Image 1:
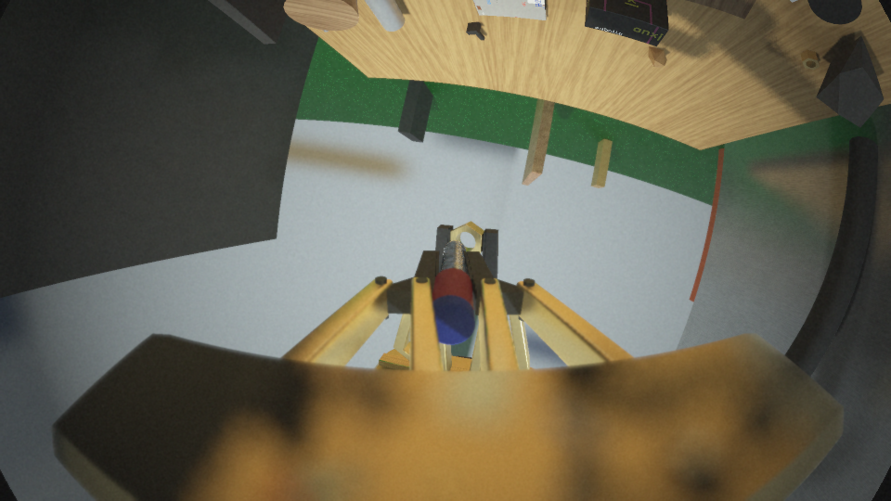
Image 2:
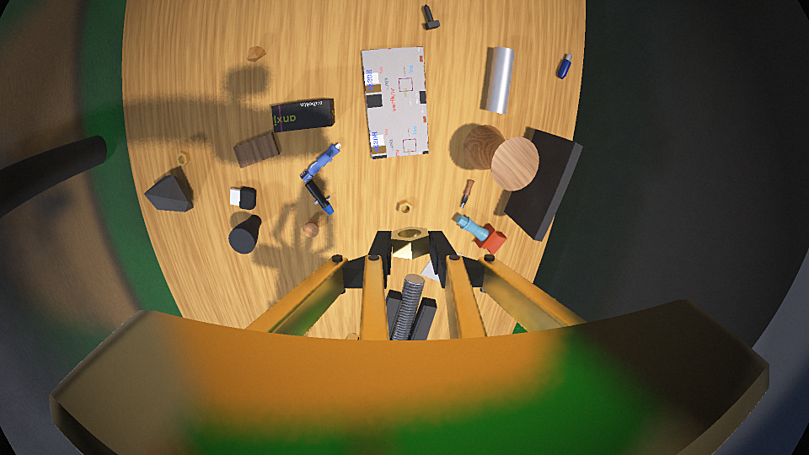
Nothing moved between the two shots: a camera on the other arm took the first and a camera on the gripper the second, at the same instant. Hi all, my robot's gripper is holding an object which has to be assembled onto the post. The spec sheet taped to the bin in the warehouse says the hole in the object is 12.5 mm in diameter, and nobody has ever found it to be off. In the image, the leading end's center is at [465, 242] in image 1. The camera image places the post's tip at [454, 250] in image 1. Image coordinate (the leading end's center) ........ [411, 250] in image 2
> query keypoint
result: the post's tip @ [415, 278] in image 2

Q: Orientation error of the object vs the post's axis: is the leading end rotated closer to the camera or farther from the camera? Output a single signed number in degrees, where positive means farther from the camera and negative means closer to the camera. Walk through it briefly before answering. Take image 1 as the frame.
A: Leading end at [465, 242]
10 mm back along its center line: [469, 238]
If it were straight, that would be at [465, 237]
The difference has a component of 0.5 px farther from the camera
At about 1.55 px/mm, that's 0.5 / 1.55 = 0.3 mm
Its back end leans asin(0.3 / 10) = 2° that way, so its leading end points closer to the camera
Answer: -2
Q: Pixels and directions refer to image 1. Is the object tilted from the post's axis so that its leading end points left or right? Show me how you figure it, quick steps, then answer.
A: Leading end at [465, 242]
10 mm back along its center line: [469, 238]
If it were straight, that would be at [465, 237]
The difference has a component of 4.7 px right
At about 1.6 px/mm, that's 4.7 / 1.6 = 2.9 mm
Its back end leans asin(2.9 / 10) = 17° that way, so its leading end points left
Answer: left
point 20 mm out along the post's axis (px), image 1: [455, 239]
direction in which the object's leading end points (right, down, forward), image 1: [-0.34, 0.25, -0.91]
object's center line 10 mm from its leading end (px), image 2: [409, 233]
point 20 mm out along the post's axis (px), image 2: [423, 245]
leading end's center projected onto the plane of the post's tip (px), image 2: [405, 276]
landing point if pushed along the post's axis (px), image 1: [465, 250]
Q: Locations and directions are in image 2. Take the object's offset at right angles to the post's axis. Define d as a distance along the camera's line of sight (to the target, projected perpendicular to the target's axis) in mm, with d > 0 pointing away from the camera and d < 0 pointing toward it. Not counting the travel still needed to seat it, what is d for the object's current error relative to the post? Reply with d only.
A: -0.9
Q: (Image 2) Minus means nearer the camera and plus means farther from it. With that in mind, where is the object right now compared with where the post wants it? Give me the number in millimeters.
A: -0.9 mm
